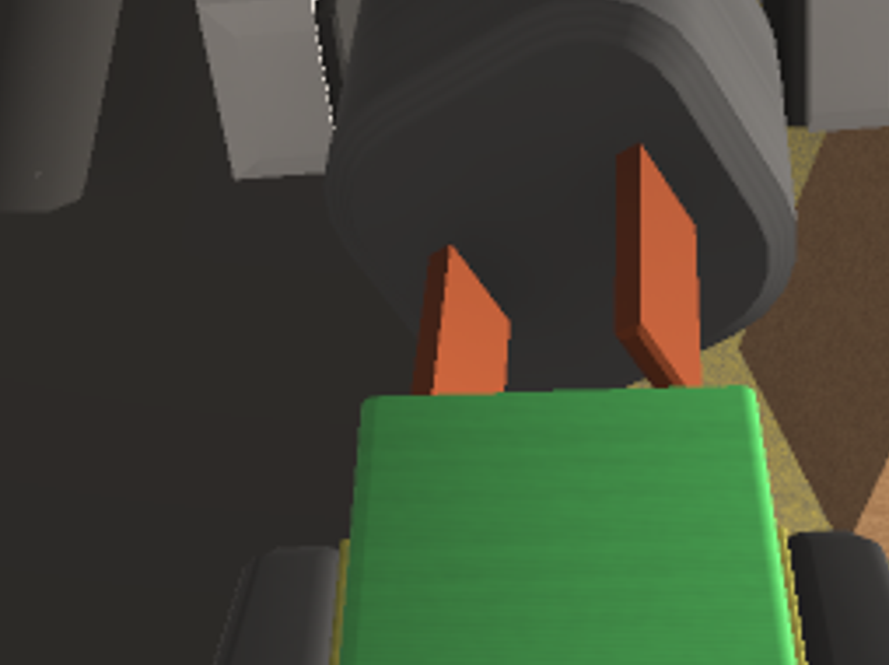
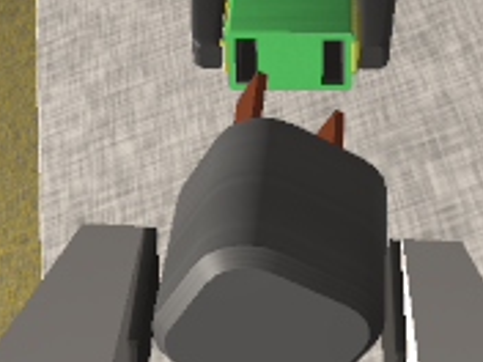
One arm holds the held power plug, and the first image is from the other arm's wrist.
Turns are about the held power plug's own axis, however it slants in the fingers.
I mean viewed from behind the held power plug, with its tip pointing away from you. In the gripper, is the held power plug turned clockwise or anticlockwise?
clockwise

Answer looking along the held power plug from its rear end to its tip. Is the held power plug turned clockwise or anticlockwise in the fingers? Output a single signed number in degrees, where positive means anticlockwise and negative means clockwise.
-27

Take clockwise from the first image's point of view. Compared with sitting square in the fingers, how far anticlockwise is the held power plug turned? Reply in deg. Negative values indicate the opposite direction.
27
